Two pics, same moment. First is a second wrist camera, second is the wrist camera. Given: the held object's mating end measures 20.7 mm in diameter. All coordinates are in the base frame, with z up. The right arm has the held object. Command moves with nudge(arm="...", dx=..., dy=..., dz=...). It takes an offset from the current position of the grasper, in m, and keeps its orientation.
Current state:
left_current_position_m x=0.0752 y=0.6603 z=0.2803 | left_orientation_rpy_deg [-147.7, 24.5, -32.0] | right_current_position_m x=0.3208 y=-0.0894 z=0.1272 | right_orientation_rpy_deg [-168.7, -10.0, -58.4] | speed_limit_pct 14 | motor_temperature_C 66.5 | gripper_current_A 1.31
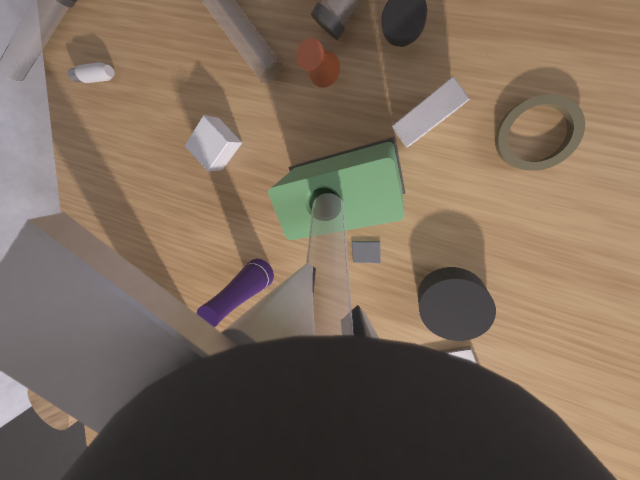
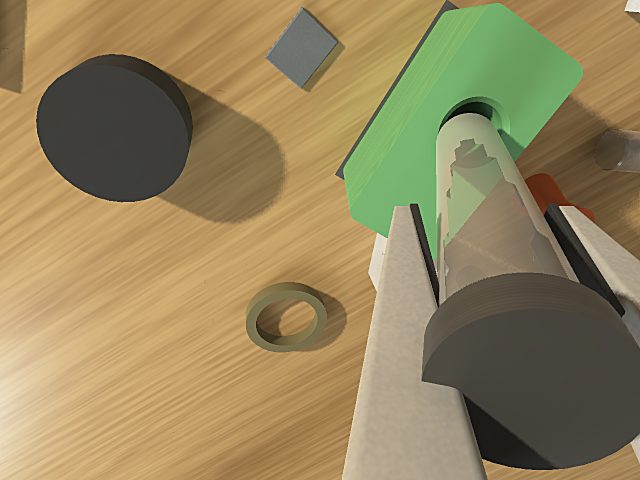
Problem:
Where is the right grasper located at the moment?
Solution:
x=0.3208 y=-0.0894 z=0.1272
